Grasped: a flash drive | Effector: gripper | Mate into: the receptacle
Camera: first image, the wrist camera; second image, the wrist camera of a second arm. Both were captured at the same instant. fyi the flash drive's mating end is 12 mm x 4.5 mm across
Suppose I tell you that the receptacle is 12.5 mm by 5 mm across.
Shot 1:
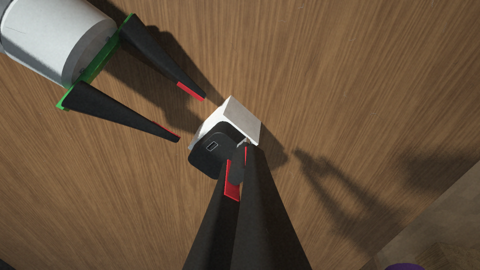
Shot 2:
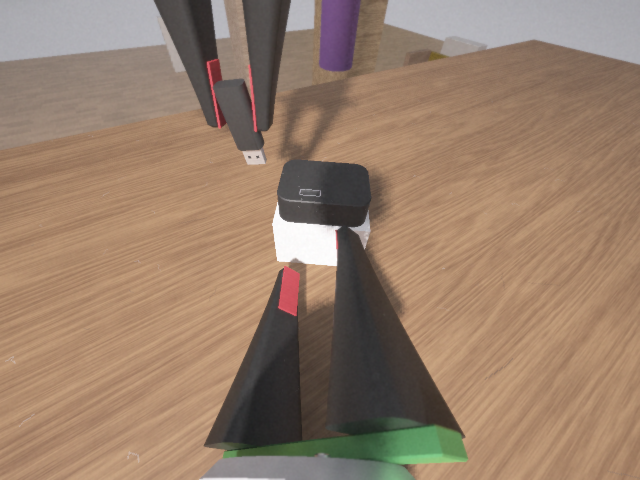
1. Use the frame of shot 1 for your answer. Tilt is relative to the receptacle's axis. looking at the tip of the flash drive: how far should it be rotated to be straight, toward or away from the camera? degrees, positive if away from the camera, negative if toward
-10°

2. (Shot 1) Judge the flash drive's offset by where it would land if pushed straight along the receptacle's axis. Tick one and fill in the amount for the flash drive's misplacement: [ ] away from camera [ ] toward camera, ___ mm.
Toward camera, 26 mm

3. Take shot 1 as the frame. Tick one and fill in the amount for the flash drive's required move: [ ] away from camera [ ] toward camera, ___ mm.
Away from camera, 26 mm

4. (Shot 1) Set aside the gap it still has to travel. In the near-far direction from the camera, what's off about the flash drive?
It's too near the camera.

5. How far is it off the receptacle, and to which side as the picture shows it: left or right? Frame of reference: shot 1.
27 mm to the right
